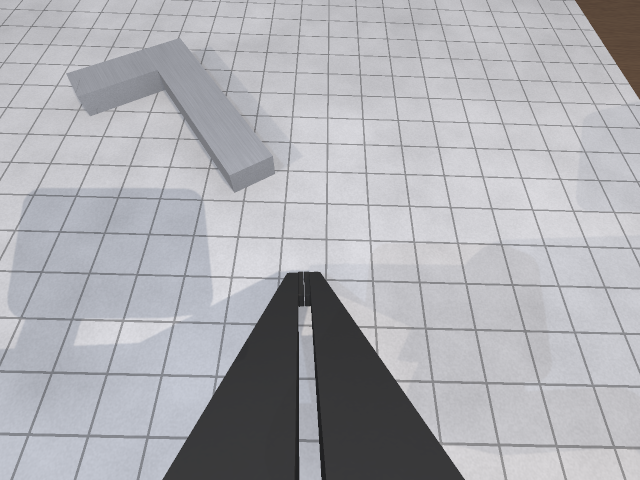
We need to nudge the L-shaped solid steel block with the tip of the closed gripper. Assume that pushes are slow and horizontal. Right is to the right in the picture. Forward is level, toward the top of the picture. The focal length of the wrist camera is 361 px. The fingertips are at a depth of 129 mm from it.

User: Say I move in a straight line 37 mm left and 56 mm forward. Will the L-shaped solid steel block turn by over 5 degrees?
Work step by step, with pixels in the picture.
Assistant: The push goes from [303, 276] to [221, 158].
In the picture, it goes mostly up.
The center of mass is at [179, 99].
The push's line passes through the center of mass.
Pushing up, through the center of mass, slides it with almost no turn.
Answer: No
